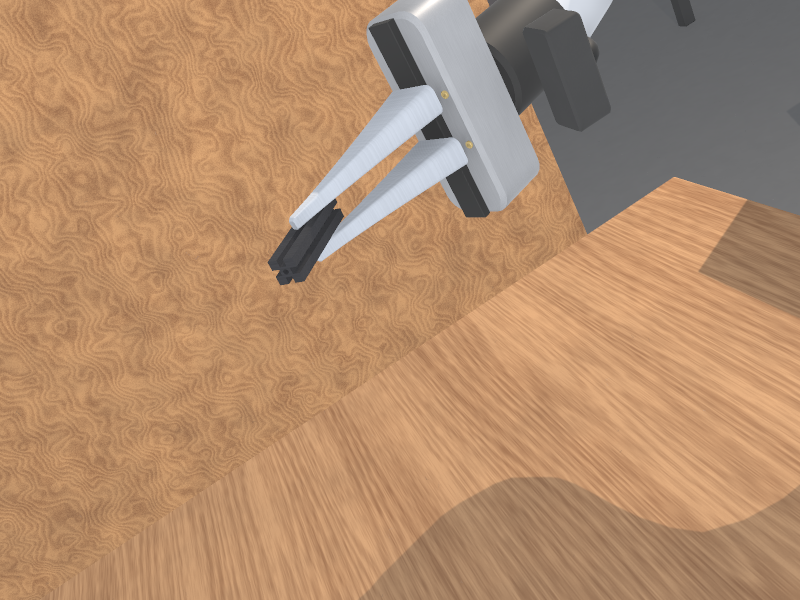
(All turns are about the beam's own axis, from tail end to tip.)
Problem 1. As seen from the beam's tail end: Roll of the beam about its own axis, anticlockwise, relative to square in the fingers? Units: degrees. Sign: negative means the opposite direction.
6
